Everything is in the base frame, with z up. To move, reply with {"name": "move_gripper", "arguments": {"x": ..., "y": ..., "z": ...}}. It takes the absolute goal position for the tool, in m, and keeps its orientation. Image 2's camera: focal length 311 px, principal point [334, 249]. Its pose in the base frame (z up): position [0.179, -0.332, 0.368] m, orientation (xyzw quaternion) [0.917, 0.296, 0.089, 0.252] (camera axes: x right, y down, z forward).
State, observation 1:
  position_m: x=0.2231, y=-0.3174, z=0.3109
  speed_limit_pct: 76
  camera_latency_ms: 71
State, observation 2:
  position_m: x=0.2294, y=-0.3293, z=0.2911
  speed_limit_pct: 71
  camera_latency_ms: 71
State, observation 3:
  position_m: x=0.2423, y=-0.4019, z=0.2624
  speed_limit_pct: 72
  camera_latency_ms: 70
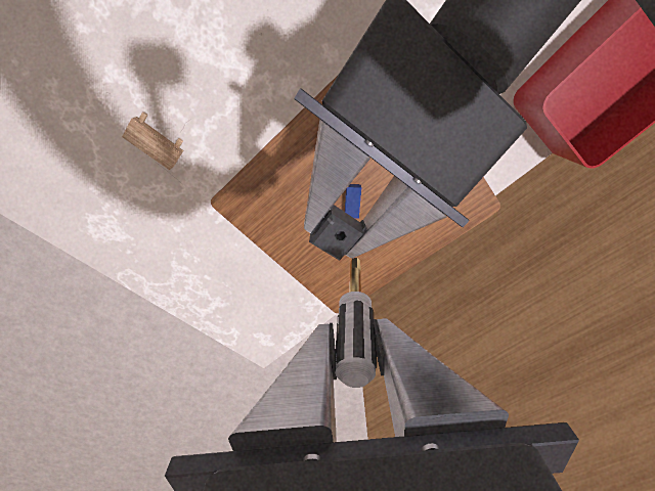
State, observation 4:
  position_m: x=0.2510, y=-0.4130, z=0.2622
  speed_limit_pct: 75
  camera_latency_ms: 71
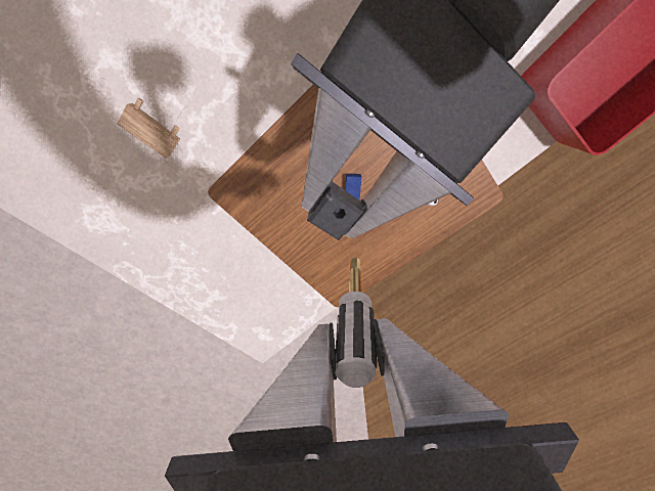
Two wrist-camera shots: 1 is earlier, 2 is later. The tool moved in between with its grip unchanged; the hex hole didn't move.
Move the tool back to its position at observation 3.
{"name": "move_gripper", "arguments": {"x": 0.2423, "y": -0.4019, "z": 0.2624}}
